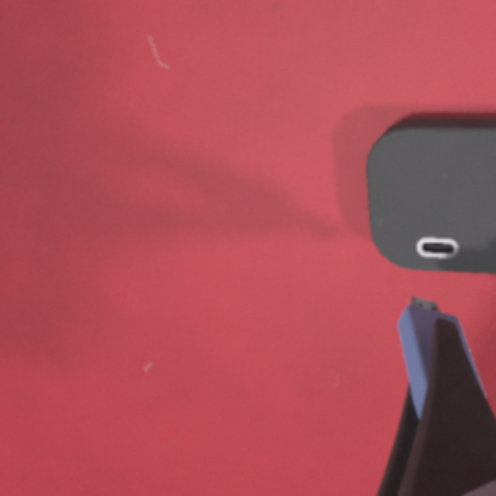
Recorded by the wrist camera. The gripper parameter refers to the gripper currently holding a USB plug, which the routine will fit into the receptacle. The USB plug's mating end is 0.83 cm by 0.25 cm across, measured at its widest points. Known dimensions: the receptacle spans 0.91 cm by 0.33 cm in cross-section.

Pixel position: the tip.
[423, 302]
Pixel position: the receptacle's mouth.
[437, 247]
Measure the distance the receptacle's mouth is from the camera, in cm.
16.0 cm
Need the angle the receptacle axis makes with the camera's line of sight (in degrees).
28°
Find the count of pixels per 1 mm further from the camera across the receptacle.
3.3
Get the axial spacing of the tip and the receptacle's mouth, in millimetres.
15 mm
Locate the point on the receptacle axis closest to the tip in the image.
[429, 274]
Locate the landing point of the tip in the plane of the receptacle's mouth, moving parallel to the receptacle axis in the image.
[432, 273]
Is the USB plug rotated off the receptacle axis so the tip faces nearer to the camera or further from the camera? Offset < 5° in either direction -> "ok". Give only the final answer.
ok
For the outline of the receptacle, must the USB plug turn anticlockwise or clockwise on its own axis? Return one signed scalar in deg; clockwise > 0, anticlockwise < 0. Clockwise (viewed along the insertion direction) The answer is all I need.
-27
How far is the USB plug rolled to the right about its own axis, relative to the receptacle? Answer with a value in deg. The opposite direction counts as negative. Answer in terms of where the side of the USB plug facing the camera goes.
+27
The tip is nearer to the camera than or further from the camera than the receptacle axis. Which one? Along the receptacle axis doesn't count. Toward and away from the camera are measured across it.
Further
